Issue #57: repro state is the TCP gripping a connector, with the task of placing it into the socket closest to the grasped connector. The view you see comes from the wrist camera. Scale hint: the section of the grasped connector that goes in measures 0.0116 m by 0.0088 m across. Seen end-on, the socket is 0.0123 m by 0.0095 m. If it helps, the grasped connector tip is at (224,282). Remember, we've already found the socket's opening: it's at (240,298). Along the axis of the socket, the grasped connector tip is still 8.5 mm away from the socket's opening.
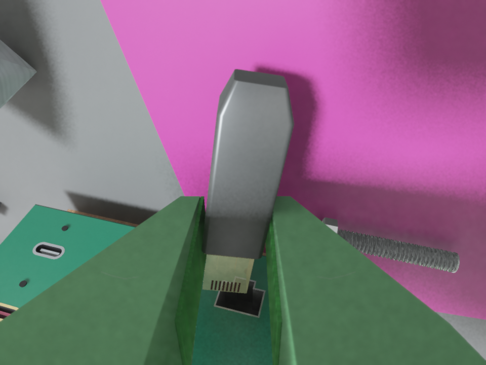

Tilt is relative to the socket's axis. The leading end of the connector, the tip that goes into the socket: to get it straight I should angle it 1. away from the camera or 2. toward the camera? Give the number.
1
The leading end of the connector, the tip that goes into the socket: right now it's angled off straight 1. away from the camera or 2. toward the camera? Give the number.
2
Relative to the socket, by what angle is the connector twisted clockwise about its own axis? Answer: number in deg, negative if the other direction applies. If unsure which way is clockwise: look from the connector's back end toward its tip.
-14
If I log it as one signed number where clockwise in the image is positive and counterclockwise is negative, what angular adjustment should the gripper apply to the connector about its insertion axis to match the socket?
14°
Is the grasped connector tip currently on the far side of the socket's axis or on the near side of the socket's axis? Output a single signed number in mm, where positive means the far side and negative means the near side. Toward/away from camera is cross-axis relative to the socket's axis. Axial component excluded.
1
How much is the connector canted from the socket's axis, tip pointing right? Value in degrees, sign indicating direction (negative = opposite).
-10
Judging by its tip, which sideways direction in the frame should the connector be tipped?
Right
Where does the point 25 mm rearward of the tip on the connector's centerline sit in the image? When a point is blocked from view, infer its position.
(237,208)
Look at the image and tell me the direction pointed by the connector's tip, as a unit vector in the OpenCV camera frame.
[-0.16, 0.84, 0.53]
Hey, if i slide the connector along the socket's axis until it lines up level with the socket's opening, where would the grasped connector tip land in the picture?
(226,295)
